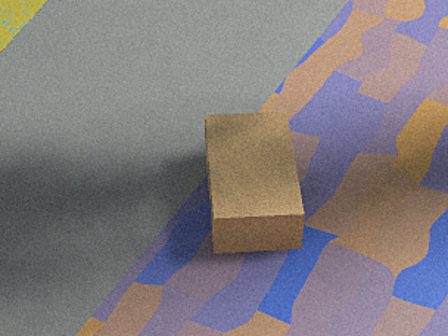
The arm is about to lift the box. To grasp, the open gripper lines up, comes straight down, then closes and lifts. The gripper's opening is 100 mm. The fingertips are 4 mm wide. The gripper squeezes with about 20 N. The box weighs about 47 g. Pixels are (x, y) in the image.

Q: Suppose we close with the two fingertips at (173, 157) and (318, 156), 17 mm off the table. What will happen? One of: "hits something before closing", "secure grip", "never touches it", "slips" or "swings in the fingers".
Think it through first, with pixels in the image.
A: Way in: clear.
The fingers overlap it by 16 mm from their tips.
Width at the pads: 57 mm
Once gripped, the pads press on it about 5° from head-on.
Weight: about 47 g
Center of mass: (251, 179), 22 mm horizontally from the middle of where it's gripped
The pads can hold that.
Answer: secure grip
